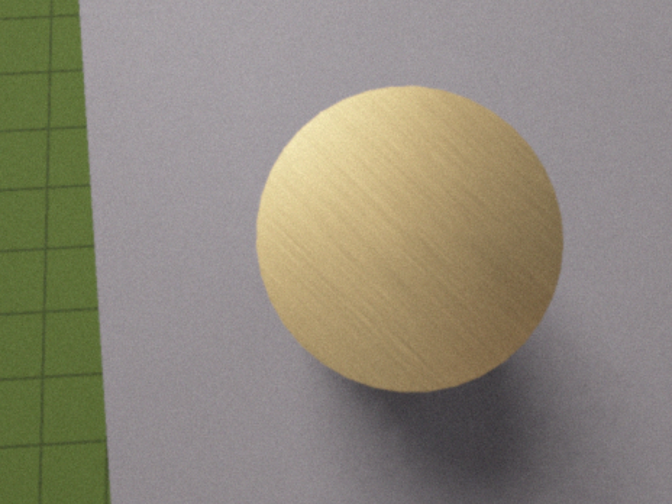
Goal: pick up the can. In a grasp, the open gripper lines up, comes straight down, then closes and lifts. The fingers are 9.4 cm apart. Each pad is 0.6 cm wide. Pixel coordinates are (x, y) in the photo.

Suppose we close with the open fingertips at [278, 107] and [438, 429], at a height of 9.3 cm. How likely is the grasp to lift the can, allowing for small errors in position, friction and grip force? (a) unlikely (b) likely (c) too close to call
b
